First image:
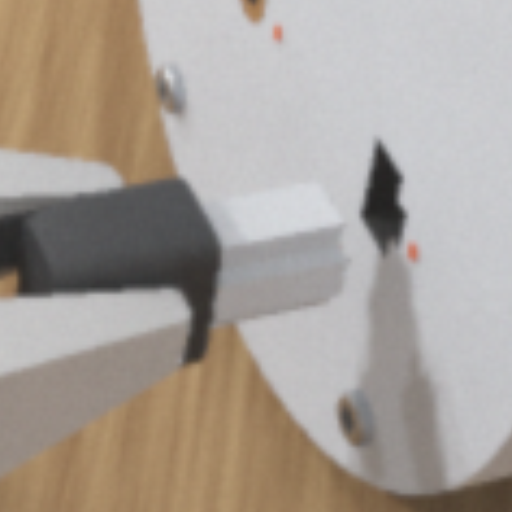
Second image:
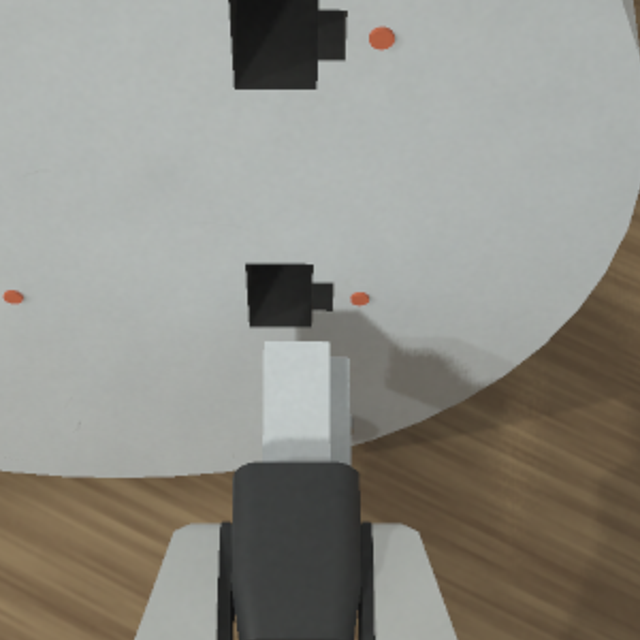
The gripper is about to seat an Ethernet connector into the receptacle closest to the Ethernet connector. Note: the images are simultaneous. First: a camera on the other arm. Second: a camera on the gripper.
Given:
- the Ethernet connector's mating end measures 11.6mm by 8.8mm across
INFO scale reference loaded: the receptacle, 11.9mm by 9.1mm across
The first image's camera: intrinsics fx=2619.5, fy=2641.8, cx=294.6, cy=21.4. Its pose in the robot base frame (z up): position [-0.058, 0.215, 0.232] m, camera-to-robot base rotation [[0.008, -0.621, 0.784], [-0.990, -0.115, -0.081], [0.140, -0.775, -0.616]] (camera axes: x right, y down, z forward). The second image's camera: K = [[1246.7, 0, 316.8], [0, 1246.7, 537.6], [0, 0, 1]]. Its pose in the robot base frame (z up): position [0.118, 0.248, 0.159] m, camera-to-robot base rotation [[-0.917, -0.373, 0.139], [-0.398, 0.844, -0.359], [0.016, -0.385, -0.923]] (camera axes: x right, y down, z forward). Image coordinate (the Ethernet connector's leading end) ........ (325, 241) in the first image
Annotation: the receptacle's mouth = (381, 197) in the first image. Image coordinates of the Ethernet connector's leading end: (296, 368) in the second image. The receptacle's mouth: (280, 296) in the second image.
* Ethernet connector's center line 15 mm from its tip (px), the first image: (194, 268)
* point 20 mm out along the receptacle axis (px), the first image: (207, 230)
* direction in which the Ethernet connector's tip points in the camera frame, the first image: [0.91, -0.15, 0.38]
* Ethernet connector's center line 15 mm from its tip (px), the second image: (296, 497)
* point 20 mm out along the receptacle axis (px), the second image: (278, 467)
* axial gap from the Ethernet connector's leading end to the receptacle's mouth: 6.8 mm
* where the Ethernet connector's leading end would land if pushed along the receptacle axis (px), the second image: (296, 313)
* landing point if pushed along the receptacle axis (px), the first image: (383, 230)

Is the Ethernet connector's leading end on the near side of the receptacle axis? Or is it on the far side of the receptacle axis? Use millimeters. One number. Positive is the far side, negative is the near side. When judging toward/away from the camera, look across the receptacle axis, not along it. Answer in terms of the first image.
1.1

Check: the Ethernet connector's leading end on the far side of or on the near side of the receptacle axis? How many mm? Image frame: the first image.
1.1 mm to the far side

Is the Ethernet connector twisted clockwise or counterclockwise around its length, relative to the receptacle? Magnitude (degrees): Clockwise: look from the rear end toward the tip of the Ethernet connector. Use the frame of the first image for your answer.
0°

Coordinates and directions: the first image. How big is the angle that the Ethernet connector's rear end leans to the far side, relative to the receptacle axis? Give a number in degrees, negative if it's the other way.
0

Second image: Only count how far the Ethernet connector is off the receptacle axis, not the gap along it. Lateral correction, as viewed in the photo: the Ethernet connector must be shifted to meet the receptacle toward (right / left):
Left

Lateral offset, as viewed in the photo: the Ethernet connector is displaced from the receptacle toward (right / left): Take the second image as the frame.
Right
